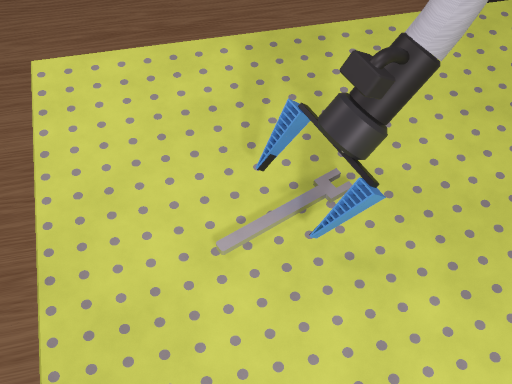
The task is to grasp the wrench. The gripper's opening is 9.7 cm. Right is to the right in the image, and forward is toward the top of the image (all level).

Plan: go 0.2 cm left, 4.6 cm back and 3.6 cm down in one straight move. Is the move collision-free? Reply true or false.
false
